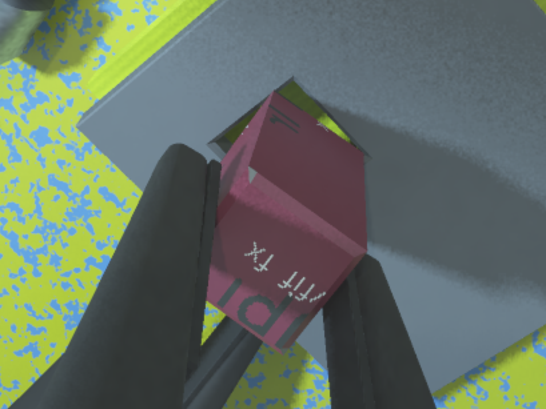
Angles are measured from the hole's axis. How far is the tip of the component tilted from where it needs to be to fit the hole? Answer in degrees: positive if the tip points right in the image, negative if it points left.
+2°
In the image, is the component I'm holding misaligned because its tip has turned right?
Yes
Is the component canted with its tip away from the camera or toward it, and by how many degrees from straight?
Tip away from the camera, 9°
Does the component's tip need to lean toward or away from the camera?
It needs to lean toward the camera.
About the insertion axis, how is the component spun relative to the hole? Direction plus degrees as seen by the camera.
CCW 14°
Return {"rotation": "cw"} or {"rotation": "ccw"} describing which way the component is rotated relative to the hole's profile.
{"rotation": "ccw"}
